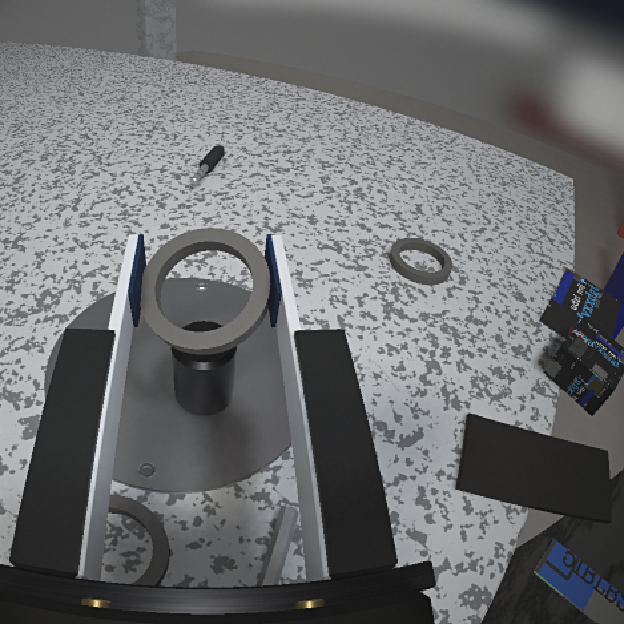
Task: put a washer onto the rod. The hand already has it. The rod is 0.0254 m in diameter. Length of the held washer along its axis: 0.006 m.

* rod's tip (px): (203, 340)
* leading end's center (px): (206, 292)
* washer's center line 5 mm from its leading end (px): (203, 286)
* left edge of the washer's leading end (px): (145, 297)
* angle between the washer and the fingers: 70°
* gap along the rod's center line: 27.4 mm
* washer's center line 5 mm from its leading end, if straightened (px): (206, 281)
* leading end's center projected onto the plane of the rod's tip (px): (206, 347)

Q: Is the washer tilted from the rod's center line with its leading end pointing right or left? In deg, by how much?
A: right, 12°

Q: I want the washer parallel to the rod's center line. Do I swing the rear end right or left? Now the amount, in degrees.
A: right, 12°

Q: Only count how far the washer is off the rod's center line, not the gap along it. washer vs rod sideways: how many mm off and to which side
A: 1.0 mm, right

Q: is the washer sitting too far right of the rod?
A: yes

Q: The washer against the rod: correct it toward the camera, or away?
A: away

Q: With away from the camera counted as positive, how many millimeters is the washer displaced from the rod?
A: -3.2 mm

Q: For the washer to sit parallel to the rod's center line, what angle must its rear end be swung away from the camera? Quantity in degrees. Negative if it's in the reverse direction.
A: 24

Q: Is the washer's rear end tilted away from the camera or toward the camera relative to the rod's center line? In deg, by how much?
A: toward, 24°
